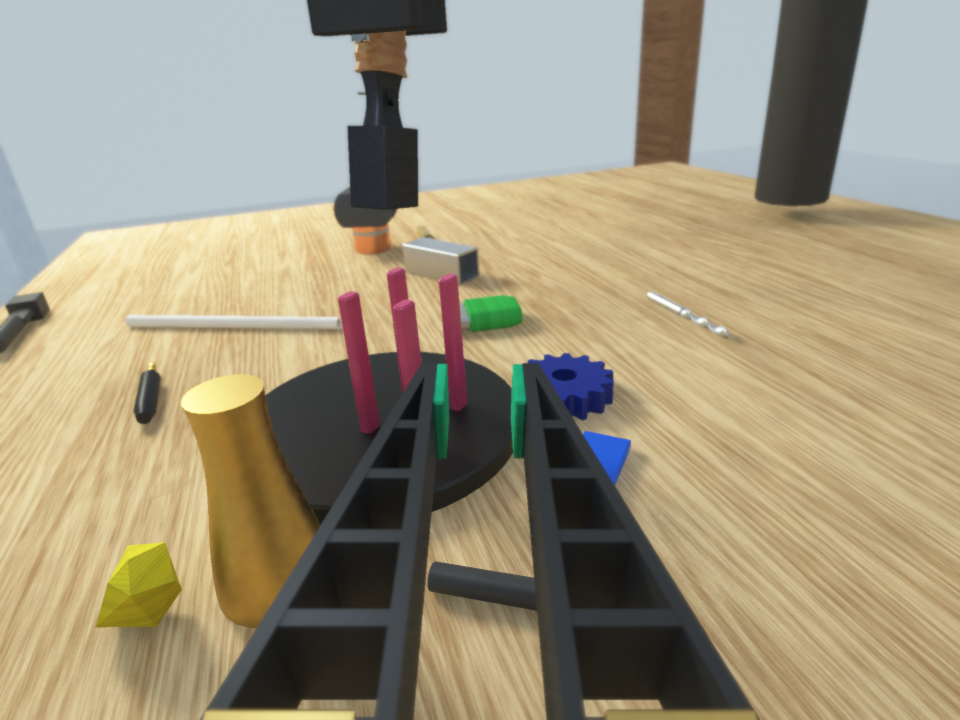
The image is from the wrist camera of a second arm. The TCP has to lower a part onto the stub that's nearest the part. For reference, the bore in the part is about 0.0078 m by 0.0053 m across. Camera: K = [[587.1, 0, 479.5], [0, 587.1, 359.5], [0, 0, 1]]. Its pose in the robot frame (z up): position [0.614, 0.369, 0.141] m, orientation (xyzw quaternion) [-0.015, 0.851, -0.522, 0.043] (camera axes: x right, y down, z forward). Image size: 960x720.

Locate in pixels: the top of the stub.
[403, 303]
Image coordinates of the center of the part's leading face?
[385, 207]
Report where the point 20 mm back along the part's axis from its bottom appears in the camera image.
[383, 129]
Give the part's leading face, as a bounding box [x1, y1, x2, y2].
[349, 204, 419, 209]
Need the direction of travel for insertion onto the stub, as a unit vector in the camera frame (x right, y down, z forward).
[0.06, 0.89, 0.45]
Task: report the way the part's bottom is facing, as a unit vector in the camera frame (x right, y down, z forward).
[-0.02, 0.95, 0.32]
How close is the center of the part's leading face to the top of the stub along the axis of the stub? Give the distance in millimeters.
29 mm
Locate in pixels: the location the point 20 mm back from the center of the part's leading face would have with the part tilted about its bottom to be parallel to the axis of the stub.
[375, 130]
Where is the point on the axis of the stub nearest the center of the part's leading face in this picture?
[391, 205]
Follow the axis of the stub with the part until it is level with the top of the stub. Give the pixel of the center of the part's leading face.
[398, 304]
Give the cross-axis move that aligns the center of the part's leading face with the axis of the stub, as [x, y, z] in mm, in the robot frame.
[-1.5, -1.1, 0.0]
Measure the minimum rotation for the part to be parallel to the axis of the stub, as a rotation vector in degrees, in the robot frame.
[-9, 4, 0]
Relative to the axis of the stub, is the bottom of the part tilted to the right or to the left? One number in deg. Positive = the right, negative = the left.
-6
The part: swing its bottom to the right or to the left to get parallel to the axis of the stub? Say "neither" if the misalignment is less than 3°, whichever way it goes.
Right
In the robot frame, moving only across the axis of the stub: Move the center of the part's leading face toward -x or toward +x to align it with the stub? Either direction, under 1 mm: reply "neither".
-x
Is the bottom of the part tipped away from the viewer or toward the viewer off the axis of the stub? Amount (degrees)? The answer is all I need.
Toward, 7°
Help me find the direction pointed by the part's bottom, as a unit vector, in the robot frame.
[0.07, 0.15, -0.99]
